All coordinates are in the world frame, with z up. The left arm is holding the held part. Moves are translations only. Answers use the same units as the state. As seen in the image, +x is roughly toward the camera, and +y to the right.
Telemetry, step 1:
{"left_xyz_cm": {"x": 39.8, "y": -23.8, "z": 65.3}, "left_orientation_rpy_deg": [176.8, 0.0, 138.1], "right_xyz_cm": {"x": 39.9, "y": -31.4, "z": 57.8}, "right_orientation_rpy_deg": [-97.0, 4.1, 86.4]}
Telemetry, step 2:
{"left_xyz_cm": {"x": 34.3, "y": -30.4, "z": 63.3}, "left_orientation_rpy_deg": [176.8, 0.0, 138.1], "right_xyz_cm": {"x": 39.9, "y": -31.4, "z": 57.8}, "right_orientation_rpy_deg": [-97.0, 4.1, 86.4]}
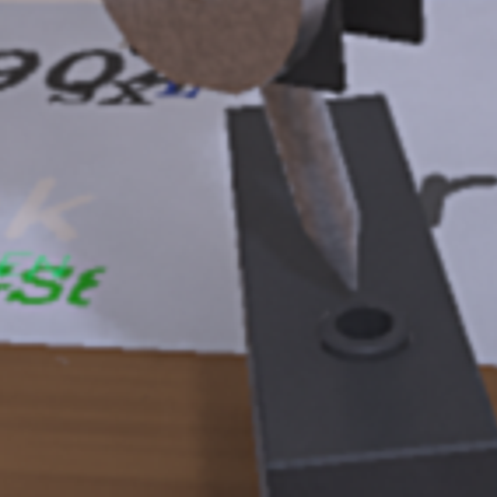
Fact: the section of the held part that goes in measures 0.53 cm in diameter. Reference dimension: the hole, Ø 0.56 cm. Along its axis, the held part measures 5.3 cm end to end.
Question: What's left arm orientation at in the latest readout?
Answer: [176.8, 0.0, 138.1]
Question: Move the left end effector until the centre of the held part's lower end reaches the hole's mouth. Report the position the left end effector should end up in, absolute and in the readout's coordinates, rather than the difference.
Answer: {"x": 34.8, "y": -30.4, "z": 63.2}
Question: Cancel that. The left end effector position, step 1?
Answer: {"x": 39.8, "y": -23.8, "z": 65.3}
